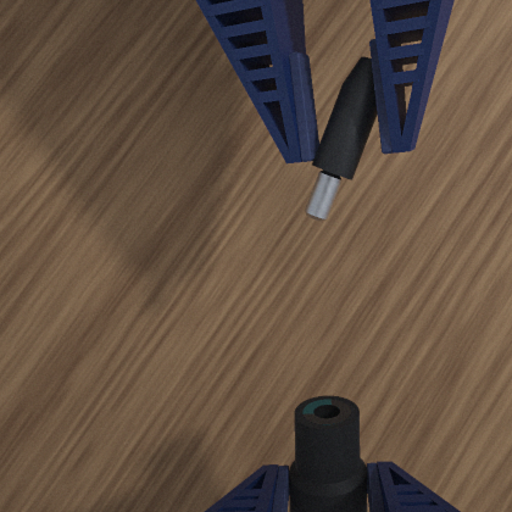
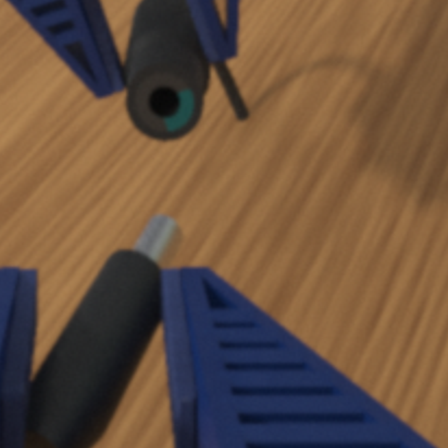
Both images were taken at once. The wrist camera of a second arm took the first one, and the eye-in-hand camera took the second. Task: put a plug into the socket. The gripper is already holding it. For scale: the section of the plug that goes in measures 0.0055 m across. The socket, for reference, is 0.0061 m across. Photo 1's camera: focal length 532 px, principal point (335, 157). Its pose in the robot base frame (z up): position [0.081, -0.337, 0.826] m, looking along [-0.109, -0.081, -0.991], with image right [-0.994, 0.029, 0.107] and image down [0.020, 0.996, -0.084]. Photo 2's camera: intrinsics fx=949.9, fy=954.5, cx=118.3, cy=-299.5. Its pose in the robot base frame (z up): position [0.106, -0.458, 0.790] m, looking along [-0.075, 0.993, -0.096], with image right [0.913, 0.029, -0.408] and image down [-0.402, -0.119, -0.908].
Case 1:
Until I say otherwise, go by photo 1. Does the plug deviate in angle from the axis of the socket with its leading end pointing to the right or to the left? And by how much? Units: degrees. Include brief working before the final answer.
Leading end at (314, 218)
30 mm back along its center line: (362, 93)
If it were straight, that would be at (312, 83)
The difference has a component of 49.9 px to the right
At about 4.49 px/mm, that's 49.9 / 4.49 = 11.1 mm
Its back end leans asin(11.1 / 30) = 22° that way, so its leading end points to the left
Answer: 22 degrees left
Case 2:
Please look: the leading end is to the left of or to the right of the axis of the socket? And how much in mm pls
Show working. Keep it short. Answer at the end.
Leading end at (314, 218), socket at (326, 411)
Gap along the axis ≈ 44.4 mm
Pushed straight in, it lands at (317, 412)
Its miss has a component of 9.1 px to the left
Scale that way ≈ 4.39 px/mm
Offset = 9.1 / 4.39 = 2.1 mm
Answer: 2.1 mm left
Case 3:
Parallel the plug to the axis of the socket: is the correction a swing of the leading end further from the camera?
yes
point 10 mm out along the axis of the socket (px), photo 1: (326, 368)
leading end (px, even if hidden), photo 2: (167, 229)
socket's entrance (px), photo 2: (164, 102)
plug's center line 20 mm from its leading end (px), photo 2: (107, 335)
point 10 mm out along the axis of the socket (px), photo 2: (162, 125)
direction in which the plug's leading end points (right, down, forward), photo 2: [0.41, -0.15, 0.90]
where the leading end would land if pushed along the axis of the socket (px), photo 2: (174, 97)
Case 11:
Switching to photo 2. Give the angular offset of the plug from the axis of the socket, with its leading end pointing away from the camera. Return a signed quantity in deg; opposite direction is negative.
-10
